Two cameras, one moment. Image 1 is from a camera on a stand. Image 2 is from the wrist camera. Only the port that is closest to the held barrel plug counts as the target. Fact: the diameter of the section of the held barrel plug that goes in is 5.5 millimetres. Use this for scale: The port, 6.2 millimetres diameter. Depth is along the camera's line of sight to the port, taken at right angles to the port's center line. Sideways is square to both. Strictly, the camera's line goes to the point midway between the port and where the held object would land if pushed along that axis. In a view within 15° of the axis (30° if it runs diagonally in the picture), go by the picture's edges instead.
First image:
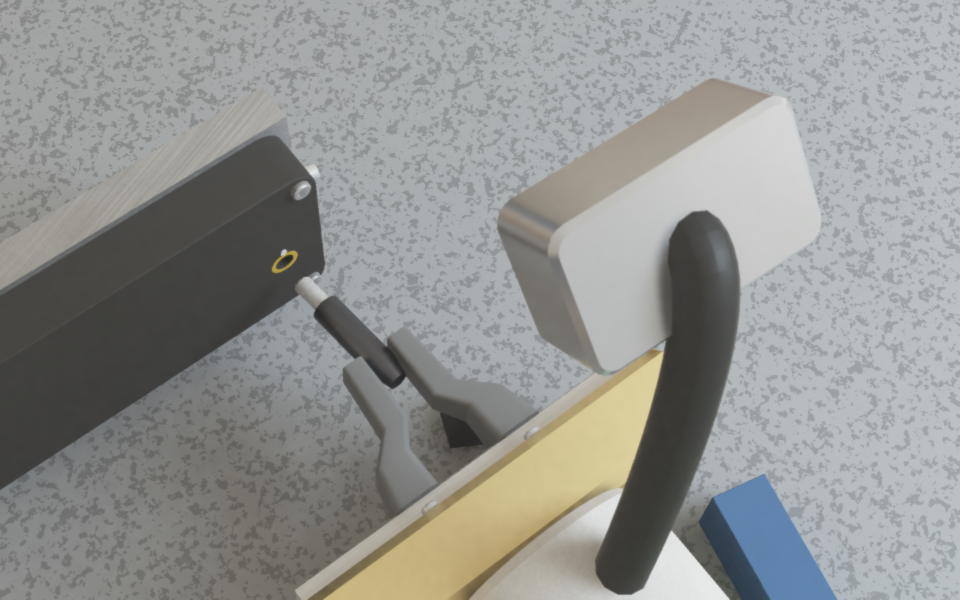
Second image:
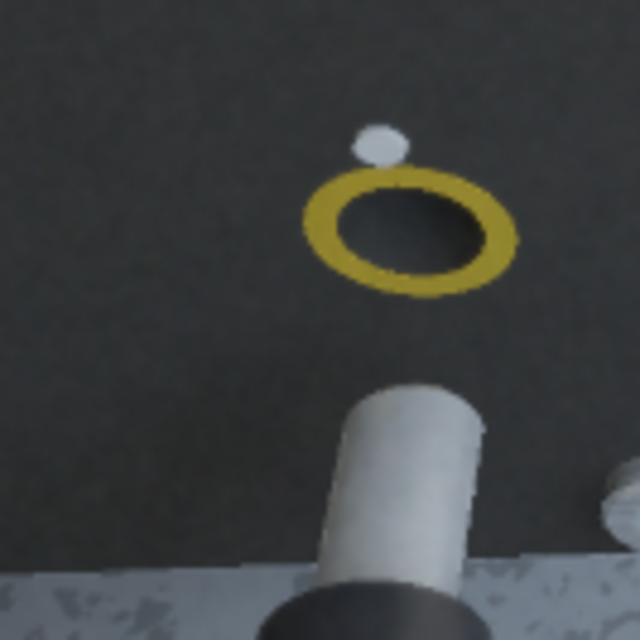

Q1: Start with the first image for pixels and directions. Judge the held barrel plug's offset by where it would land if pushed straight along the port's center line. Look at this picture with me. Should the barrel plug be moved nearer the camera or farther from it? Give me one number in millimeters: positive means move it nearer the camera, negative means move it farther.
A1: +4.0 mm
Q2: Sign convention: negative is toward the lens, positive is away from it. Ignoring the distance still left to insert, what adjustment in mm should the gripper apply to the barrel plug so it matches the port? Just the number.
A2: -4.0
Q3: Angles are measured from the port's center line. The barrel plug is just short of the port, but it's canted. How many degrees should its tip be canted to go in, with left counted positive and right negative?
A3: -5.2°
